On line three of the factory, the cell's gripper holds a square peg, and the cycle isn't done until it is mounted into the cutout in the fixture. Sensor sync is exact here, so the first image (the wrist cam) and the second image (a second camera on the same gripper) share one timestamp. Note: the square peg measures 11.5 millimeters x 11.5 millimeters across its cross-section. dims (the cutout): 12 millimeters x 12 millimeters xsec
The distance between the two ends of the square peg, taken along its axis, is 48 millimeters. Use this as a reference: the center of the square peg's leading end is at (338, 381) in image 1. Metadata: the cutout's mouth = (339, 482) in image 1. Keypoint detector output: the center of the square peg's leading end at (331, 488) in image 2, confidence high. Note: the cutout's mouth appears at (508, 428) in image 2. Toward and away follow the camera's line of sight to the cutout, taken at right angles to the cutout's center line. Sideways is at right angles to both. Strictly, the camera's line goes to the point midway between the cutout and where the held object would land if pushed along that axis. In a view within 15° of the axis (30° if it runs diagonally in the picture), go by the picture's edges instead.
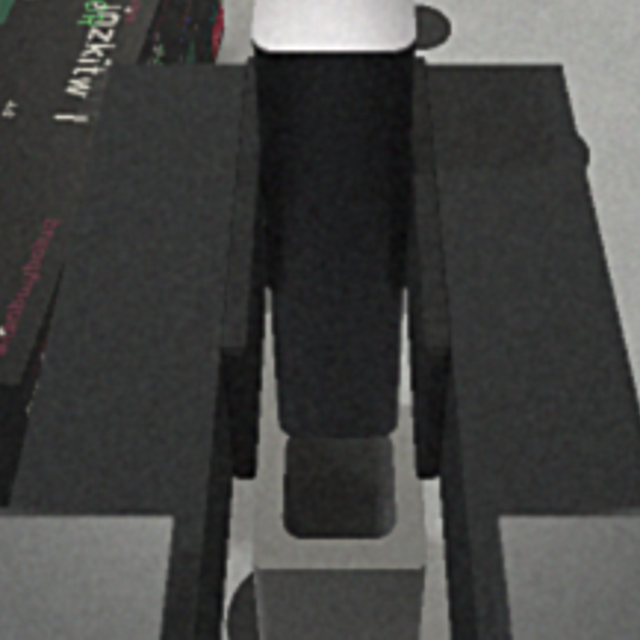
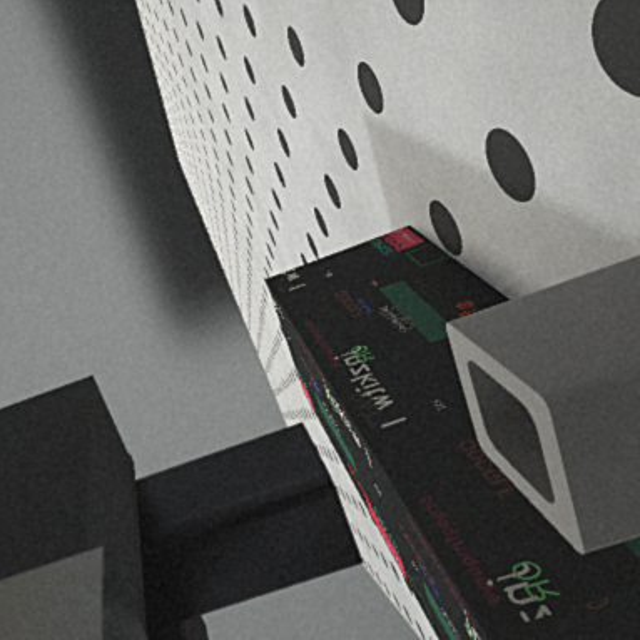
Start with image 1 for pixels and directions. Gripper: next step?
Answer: It's lined up and straight, so guide it straight in.
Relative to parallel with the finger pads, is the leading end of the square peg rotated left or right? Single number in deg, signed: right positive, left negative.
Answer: 0
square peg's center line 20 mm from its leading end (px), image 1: (336, 249)
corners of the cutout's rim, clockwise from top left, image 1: (285, 429), (392, 429), (397, 539), (281, 539)
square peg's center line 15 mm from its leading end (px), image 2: (197, 533)
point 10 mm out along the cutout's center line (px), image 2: (412, 460)
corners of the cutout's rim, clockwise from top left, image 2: (463, 353), (532, 411), (558, 513), (488, 442)
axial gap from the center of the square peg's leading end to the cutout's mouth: 18.9 mm
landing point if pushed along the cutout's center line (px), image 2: (509, 429)
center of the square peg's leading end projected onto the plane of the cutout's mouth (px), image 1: (338, 483)
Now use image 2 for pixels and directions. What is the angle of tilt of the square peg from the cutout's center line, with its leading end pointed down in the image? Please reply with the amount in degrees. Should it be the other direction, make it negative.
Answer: 0
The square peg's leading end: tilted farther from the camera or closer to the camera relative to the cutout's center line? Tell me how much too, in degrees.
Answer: 0 degrees
